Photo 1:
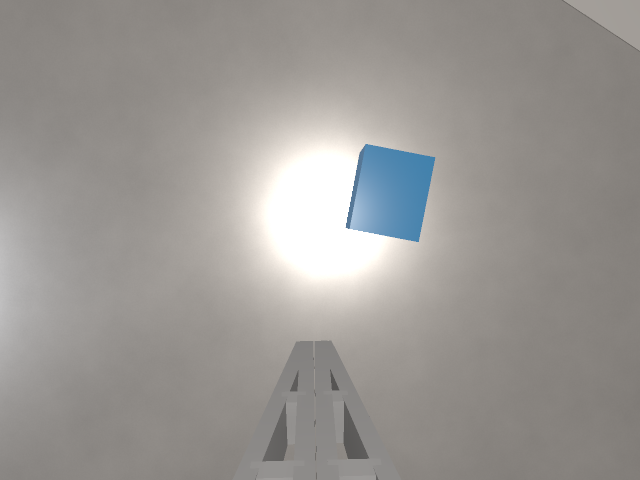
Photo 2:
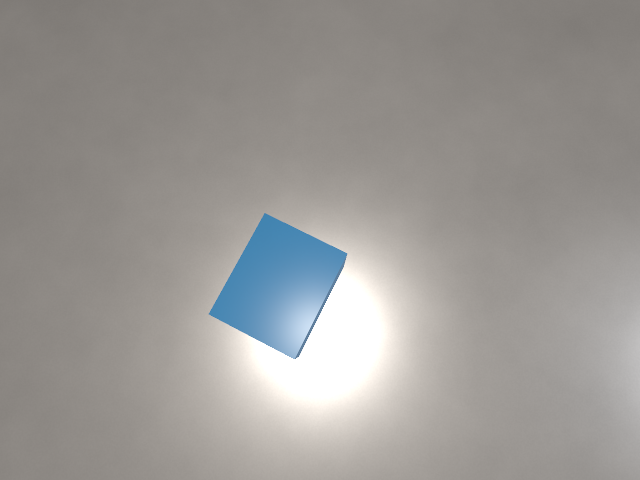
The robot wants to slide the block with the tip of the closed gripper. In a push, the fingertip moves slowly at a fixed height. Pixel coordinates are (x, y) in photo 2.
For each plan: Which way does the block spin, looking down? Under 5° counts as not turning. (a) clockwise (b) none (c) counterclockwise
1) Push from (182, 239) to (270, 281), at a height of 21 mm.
b
